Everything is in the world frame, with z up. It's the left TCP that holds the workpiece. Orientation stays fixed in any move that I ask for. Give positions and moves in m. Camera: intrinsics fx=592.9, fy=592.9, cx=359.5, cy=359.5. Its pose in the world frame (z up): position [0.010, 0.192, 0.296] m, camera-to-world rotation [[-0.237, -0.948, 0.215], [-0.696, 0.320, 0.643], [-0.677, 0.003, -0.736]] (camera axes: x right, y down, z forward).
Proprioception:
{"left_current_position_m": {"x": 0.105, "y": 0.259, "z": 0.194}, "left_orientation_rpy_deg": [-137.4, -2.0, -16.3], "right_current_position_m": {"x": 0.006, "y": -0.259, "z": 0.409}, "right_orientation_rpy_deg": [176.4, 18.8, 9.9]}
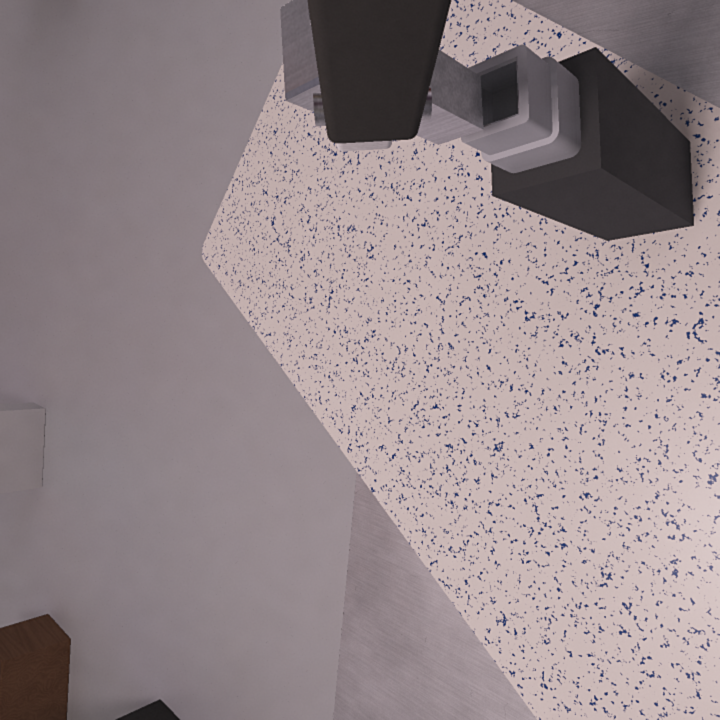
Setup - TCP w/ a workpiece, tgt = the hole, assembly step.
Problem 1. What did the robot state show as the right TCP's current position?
{"x": 0.006, "y": -0.259, "z": 0.409}
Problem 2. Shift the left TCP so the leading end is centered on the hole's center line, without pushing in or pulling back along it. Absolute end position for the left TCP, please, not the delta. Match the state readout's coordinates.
{"x": 0.110, "y": 0.253, "z": 0.194}
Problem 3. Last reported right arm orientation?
[176.4, 18.8, 9.9]
